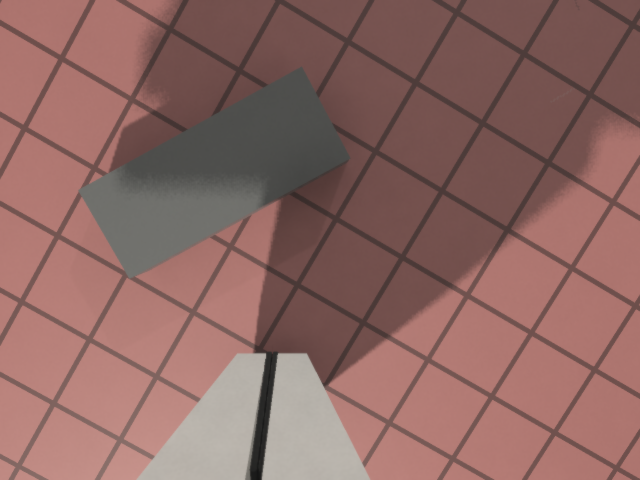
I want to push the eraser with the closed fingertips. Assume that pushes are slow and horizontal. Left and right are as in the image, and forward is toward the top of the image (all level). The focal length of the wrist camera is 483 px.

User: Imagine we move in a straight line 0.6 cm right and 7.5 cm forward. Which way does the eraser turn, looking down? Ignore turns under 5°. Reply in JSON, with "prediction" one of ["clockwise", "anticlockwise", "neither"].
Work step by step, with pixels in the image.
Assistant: The push goes from (273, 379) to (298, 63).
In the image, it goes mostly up.
The center of mass is at (219, 175).
The push's line passes right of the center of mass.
Pushing up, right of the center of mass, turns it counterclockwise.
Answer: {"prediction": "anticlockwise"}

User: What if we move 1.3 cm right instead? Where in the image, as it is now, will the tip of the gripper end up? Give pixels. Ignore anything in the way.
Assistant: (328, 379)
